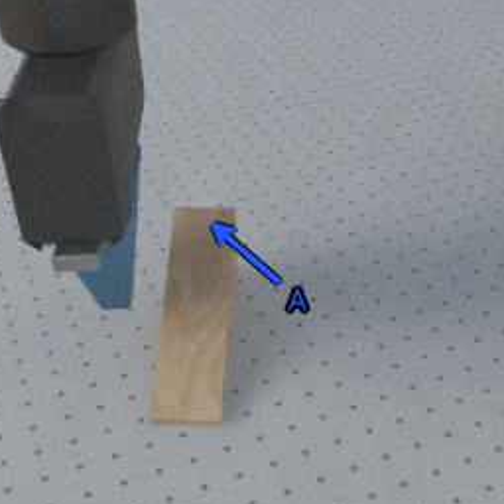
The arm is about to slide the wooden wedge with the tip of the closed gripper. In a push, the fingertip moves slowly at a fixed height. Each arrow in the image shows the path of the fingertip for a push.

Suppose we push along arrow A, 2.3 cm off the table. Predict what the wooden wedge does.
It slides, and turns counterclockwise by about 20° (seen from above).
